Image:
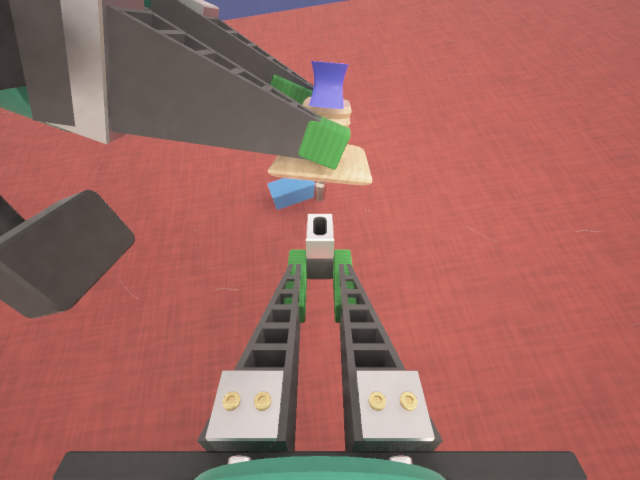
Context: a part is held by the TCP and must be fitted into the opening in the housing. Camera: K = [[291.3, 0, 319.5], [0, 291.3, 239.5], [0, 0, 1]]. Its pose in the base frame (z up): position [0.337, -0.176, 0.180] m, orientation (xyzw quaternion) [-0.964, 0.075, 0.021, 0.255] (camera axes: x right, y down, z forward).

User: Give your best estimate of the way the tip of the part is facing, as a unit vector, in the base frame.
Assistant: [-0.21, -0.46, -0.86]
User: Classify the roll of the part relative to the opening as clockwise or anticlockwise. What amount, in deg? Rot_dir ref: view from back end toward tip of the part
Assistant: Clockwise, 4°
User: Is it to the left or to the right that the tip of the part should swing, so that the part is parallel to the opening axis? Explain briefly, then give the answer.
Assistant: Tip at (319, 194)
30 mm back along its center line: (326, 117)
If it were straight, that would be at (319, 118)
The difference has a component of 6.7 px to the right
At about 2.78 px/mm, that's 6.7 / 2.78 = 2.4 mm
Its back end leans asin(2.4 / 30) = 5° that way, so its tip points to the left
Answer: Right
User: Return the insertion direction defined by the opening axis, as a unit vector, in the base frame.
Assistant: [-0.13, -0.41, -0.90]
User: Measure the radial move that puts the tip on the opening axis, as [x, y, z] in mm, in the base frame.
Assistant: [0.0, 0.1, 0.0]
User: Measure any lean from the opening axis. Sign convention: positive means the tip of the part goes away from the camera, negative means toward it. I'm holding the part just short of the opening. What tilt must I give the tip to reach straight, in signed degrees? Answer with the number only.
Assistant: 4
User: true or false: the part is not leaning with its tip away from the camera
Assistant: true
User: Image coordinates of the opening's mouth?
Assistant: (320, 225)
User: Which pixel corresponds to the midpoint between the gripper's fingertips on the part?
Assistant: (342, 132)
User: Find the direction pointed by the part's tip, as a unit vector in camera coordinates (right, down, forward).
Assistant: [-0.08, 0.85, 0.52]
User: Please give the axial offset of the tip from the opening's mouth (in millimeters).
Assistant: 15.4 mm
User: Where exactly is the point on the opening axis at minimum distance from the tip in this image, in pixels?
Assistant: (320, 194)
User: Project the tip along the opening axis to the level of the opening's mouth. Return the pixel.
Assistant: (319, 225)
